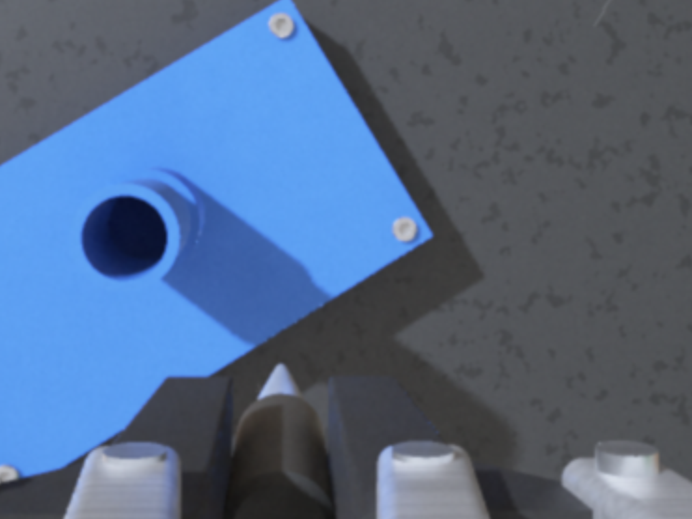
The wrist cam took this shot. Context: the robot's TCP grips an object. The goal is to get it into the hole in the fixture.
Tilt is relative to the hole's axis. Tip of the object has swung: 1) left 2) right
2
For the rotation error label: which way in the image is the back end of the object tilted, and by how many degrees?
Left, 2°
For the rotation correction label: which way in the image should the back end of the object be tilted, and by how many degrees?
Right, 2°
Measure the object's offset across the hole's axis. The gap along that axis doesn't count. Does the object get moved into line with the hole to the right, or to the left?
left
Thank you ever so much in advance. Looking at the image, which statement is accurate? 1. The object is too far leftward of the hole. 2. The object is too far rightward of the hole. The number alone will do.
2
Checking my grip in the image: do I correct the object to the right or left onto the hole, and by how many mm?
Left, 27.5 mm
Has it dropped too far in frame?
Yes
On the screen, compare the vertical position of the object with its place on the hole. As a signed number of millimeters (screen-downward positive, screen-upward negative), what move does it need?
-19.3 mm
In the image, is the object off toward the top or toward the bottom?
Bottom
